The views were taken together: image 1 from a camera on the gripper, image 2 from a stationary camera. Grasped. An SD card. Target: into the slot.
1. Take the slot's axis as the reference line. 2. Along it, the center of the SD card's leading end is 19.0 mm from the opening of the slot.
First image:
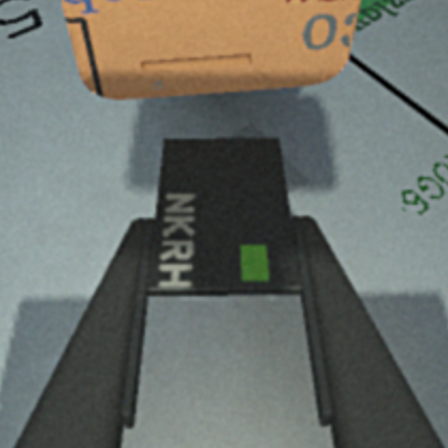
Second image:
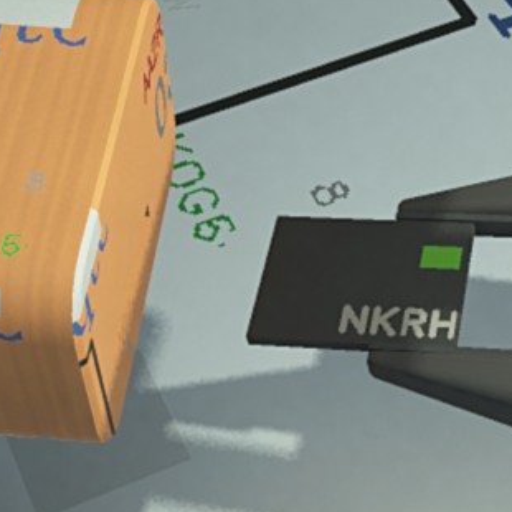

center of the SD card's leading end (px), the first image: (221, 141)
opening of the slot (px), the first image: (196, 63)
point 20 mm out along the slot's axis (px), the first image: (202, 133)
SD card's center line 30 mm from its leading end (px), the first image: (224, 280)
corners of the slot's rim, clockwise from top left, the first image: (140, 61), (250, 53), (250, 64), (141, 72)
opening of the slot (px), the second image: (134, 273)
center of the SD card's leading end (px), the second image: (262, 278)
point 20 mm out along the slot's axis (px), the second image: (264, 282)
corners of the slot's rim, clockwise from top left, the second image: (147, 202), (150, 216), (121, 348), (118, 334)
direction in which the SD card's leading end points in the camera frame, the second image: [-0.98, -0.05, 0.21]
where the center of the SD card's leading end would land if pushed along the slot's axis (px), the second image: (142, 269)
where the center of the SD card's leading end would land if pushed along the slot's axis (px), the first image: (213, 74)
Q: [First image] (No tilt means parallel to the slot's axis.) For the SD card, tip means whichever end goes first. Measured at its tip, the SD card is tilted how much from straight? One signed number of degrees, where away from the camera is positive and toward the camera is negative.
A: +9°
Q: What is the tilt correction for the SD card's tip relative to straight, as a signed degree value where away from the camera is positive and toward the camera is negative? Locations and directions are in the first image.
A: -9°
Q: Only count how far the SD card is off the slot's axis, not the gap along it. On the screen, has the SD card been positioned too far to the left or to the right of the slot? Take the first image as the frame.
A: It has been positioned too far to the right.
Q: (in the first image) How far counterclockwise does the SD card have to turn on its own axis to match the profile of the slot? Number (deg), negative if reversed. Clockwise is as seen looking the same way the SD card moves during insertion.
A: 0
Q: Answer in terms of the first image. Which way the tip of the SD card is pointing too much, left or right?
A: It points too much to the right.
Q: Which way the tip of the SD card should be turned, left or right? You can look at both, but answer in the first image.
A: It should be turned to the left.
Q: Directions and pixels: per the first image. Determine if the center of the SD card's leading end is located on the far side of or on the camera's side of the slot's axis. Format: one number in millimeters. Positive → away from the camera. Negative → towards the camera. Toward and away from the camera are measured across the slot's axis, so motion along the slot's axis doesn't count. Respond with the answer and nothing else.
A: 4.5
